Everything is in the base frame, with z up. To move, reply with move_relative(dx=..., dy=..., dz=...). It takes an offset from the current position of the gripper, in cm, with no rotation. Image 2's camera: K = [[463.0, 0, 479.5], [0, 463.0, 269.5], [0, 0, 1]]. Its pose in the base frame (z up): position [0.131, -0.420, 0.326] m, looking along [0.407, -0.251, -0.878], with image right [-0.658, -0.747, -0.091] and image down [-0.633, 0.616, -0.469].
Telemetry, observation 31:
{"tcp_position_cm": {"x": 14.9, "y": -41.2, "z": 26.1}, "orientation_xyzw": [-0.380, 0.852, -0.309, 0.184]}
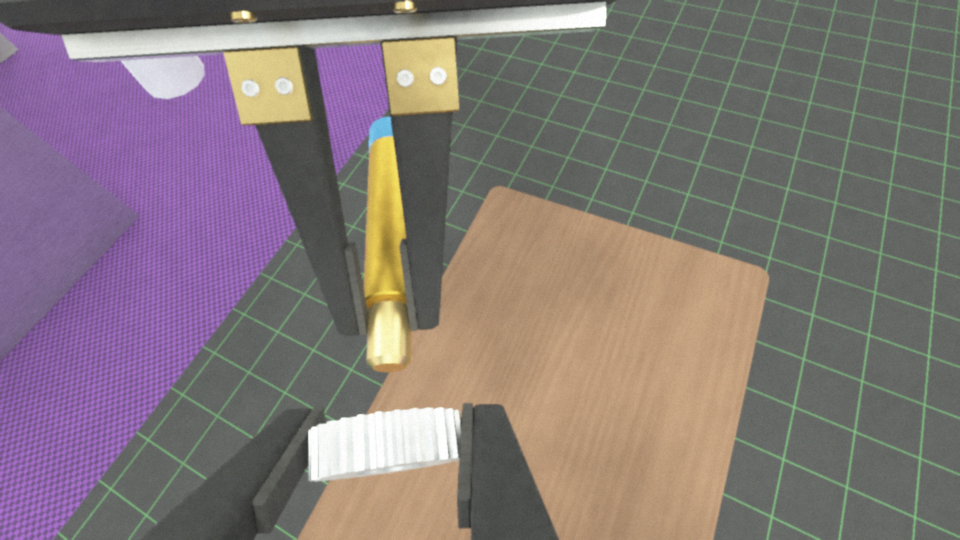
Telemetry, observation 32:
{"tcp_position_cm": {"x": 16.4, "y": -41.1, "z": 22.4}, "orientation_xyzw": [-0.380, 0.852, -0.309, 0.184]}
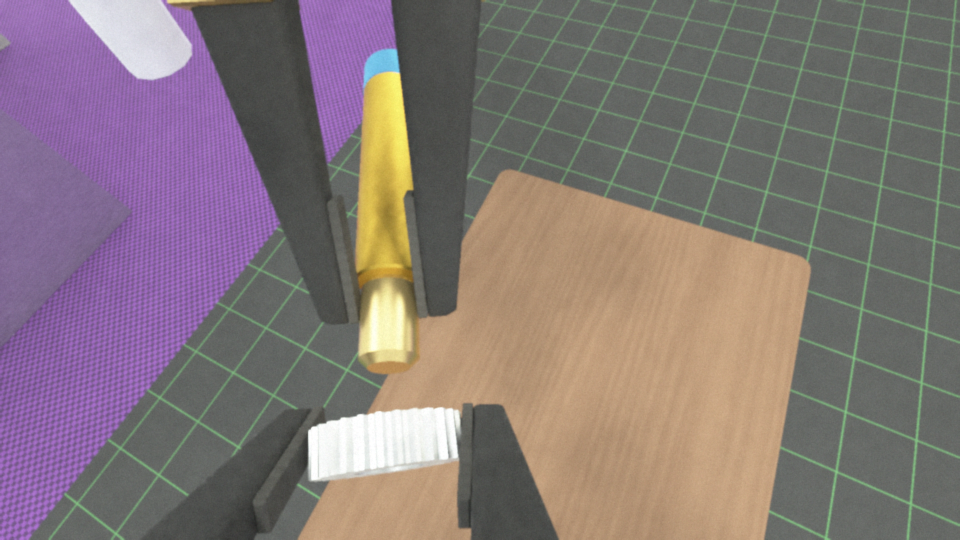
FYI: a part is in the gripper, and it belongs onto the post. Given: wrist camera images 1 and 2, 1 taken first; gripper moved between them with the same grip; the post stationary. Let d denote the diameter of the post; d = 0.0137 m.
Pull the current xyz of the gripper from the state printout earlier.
{"x": 16.4, "y": -41.1, "z": 22.4}
